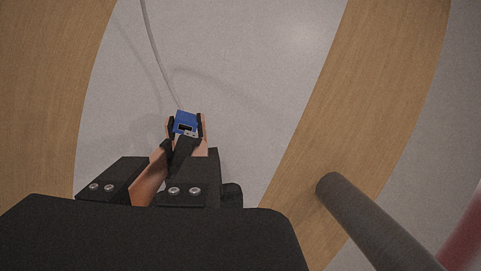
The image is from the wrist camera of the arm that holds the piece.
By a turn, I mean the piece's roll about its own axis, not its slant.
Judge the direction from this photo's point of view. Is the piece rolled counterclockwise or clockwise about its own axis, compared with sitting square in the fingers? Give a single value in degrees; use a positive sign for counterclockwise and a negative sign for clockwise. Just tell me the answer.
-20
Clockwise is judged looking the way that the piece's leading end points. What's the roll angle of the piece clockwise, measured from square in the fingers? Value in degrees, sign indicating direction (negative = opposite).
+20
